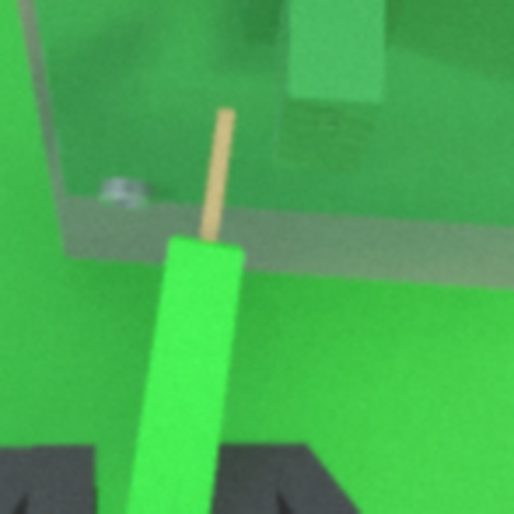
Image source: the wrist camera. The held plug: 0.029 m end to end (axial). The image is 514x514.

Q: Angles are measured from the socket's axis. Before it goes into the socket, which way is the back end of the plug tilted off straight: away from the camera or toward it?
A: The back end is tilted 5° toward the camera.

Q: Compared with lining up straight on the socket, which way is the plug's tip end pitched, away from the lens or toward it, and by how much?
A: Away from the lens, 5°

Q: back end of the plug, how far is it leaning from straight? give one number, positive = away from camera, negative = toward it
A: -5°

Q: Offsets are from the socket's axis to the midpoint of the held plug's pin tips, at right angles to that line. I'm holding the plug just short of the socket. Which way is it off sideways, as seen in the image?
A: Left.

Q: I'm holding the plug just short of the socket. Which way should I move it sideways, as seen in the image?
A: Right.

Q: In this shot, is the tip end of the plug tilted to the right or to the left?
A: It's tilted to the right.

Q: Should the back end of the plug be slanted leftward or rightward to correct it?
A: It should be slanted rightward.

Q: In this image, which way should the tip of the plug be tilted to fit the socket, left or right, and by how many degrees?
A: Left, 5 degrees

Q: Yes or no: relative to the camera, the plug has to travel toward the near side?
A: No

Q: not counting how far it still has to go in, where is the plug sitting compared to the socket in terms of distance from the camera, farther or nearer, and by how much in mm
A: nearer, 4 mm

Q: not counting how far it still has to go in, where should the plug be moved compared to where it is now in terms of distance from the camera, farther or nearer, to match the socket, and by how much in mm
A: farther, 4 mm
